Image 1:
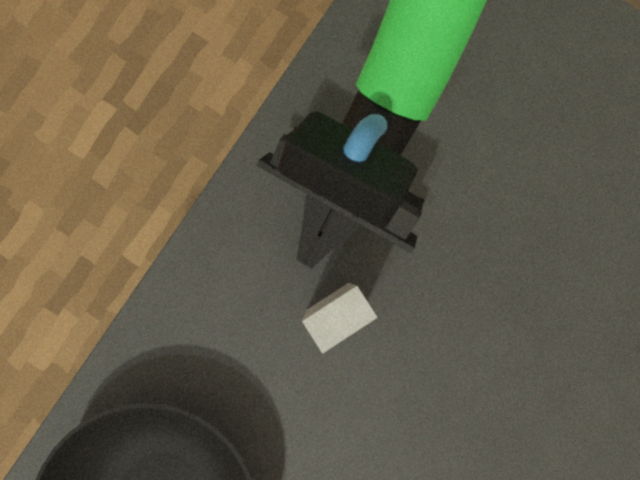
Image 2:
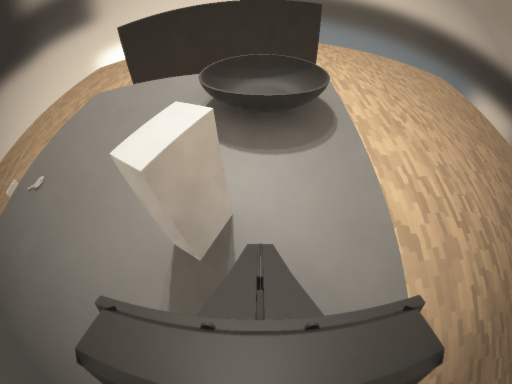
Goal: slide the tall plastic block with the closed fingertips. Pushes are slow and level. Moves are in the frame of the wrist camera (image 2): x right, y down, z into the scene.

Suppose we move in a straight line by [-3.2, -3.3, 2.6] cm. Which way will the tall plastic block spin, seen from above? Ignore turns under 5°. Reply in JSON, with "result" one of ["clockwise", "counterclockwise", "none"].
{"result": "counterclockwise"}
